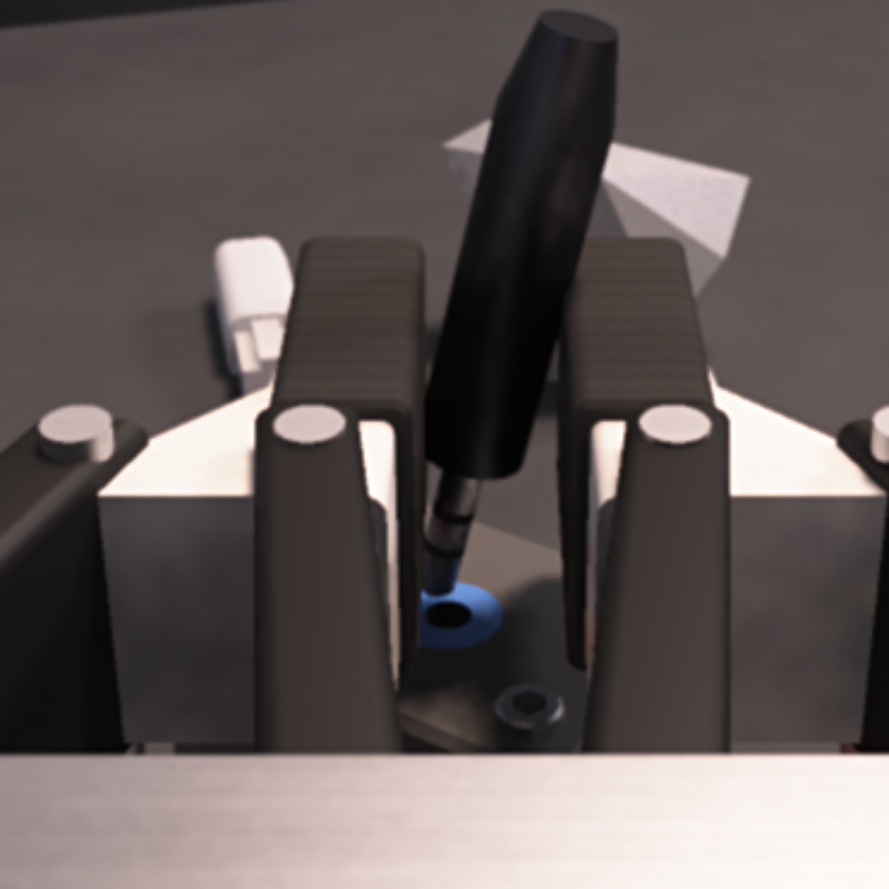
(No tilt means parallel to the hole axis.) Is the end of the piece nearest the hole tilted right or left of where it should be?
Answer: left
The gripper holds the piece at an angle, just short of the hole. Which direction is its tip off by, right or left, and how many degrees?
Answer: Left, 13 degrees
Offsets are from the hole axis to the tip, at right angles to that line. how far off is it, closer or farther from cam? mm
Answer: farther, 1.1 mm
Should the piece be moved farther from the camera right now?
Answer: No
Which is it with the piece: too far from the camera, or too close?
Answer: Too far from the camera, 1.1 mm.
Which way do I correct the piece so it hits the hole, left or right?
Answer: right
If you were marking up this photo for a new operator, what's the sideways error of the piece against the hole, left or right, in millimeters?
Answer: Left, 1.2 mm
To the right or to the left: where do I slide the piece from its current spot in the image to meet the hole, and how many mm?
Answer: To the right, 1.2 mm
